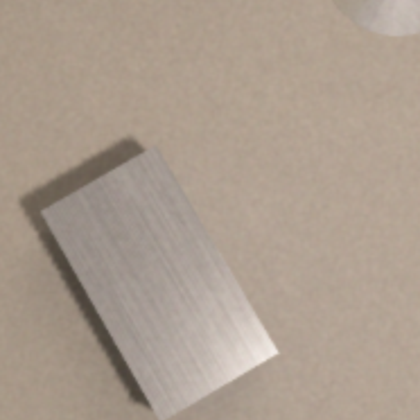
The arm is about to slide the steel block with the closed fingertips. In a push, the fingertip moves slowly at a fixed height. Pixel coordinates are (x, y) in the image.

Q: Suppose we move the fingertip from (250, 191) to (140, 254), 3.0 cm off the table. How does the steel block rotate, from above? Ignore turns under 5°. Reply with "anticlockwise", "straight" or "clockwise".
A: anticlockwise

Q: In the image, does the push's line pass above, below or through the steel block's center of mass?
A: Above it

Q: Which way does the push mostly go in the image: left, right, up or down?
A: left
